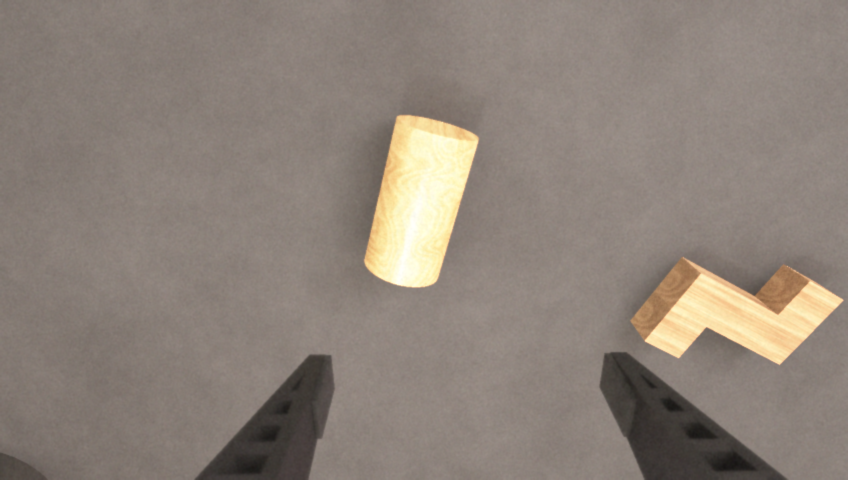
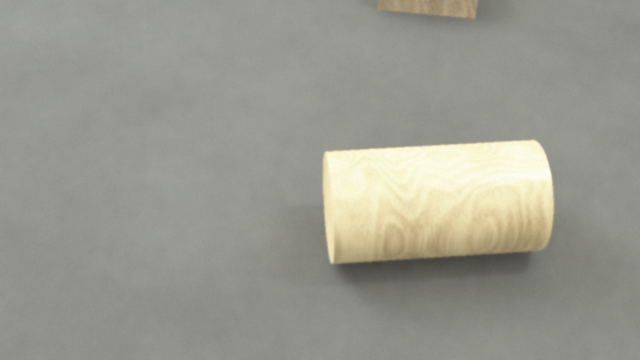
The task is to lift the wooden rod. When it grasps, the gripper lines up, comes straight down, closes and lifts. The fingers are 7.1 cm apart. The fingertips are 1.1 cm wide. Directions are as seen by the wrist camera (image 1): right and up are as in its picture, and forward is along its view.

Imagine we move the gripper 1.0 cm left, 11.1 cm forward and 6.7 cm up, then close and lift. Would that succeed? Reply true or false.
true

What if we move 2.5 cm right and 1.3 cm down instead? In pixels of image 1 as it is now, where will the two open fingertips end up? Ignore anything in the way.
(428, 420) and (696, 418)

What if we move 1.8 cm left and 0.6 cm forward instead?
(271, 365) and (527, 363)
